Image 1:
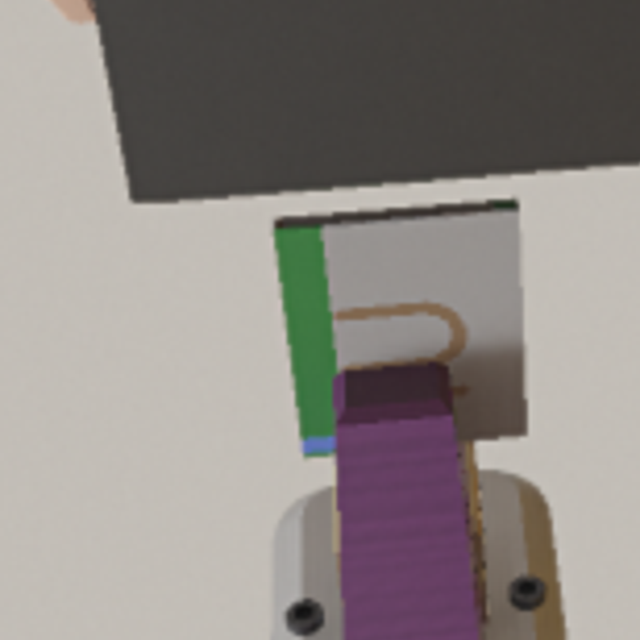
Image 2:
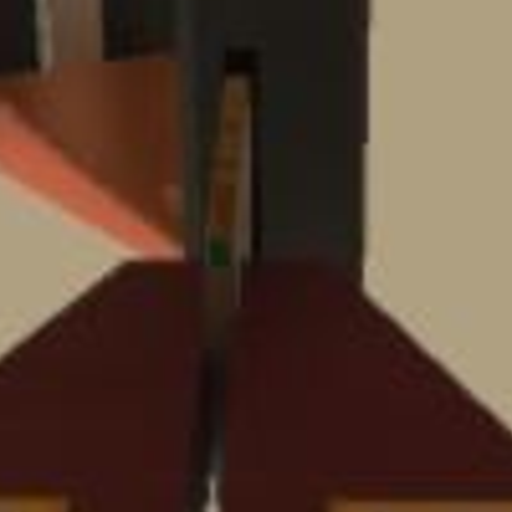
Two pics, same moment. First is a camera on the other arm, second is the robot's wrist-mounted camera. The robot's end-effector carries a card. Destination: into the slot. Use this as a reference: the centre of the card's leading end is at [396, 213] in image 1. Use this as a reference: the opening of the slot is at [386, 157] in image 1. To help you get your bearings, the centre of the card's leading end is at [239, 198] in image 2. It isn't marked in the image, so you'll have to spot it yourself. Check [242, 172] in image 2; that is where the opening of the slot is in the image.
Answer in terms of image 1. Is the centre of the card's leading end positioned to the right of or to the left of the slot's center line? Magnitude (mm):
0.6 mm right

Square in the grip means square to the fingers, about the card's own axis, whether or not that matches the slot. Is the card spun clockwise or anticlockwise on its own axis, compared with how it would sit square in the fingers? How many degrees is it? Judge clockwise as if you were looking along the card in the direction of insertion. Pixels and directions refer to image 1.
0 degrees
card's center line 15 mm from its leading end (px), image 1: [406, 325]
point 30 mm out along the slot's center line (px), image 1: [406, 382]
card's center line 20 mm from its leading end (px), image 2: [230, 300]
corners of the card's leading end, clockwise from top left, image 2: [225, 76], [249, 76], [252, 310], [231, 310]
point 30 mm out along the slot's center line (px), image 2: [228, 323]
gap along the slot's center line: 7.1 mm
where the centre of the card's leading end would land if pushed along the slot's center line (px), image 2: [242, 167]
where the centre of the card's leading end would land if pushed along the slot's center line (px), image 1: [391, 156]
